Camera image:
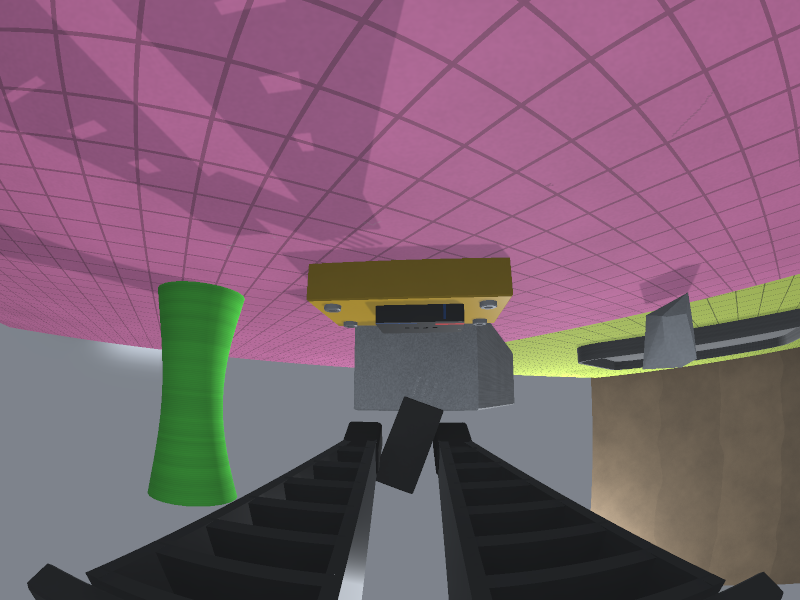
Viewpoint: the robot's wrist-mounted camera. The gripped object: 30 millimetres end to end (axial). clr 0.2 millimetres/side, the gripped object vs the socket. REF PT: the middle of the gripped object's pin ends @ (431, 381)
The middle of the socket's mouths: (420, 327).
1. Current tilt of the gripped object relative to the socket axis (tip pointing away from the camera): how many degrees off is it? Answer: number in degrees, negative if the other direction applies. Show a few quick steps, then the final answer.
If it were straight, the gripped object would be seen about 87° from end-on
It's seen about 75° from end-on
Its rear end leans 87 - 75 = 12° nearer to the camera, so its tip points further from the camera
So: 12
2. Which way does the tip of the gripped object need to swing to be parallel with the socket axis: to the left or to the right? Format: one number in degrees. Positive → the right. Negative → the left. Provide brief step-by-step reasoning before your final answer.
Tip at (431, 381)
30 mm back along its center line: (392, 485)
If it were straight, that would be at (431, 489)
The difference has a component of 38.8 px to the left
At about 3.8 px/mm, that's 38.8 / 3.8 = 10.2 mm
Its rear end leans asin(10.2 / 30) = 20° that way, so its tip points to the right
So: -20
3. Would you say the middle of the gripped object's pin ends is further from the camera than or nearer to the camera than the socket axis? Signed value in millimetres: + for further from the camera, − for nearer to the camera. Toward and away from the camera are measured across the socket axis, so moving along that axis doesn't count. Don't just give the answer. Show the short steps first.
Tip at (431, 381), socket at (420, 327)
Gap along the axis ≈ 14.5 mm
Pushed straight in, it lands at (431, 329)
Its miss has a component of 1.8 px further from the camera
Scale that way ≈ 0.69 px/mm
Offset = 1.8 / 0.69 = 2.6 mm
So: 2.6
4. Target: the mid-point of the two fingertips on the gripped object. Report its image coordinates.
(407, 435)
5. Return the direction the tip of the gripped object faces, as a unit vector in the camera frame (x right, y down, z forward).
[0.36, -0.84, 0.40]
